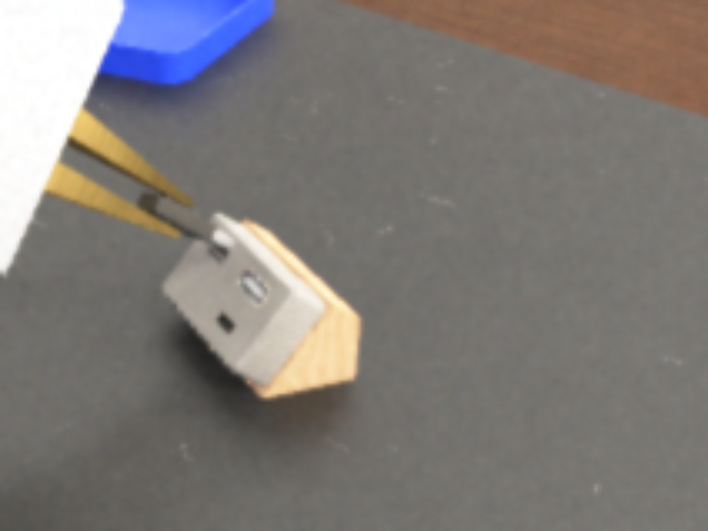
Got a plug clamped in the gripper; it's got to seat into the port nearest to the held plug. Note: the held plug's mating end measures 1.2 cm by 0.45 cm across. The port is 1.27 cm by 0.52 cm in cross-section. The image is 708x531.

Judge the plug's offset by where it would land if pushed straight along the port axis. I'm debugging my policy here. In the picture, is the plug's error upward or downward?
Upward
